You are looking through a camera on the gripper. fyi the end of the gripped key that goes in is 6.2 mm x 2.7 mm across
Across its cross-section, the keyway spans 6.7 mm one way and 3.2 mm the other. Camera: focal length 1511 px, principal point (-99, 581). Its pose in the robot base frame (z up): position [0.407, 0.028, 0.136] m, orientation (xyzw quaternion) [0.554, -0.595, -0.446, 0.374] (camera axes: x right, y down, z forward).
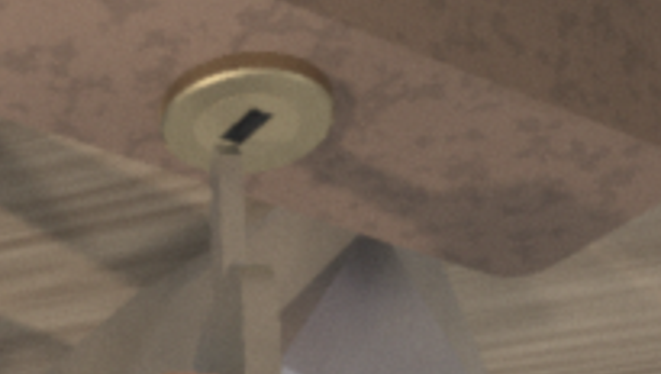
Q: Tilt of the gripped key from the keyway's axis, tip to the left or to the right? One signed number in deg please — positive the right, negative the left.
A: -1

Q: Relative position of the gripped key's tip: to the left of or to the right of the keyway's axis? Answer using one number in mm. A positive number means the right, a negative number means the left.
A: -3

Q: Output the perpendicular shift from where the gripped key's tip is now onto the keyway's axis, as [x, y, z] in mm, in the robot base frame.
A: [1.1, -2.5, 0.0]

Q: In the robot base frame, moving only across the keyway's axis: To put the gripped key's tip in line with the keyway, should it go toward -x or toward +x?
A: +x

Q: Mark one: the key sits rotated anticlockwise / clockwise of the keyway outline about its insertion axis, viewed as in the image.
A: anticlockwise

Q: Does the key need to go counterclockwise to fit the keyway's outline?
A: No

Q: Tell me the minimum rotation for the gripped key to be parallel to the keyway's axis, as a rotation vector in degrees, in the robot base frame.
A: [0, -1, 0]

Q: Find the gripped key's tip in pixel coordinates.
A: (223, 149)

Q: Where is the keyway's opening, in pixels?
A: (246, 126)

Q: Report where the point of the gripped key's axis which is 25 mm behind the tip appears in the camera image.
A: (230, 337)

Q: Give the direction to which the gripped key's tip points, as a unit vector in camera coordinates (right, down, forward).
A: [0.04, -0.94, 0.34]

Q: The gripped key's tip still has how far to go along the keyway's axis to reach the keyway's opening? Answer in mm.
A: 2 mm

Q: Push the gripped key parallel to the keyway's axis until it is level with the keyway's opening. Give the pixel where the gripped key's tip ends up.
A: (223, 132)
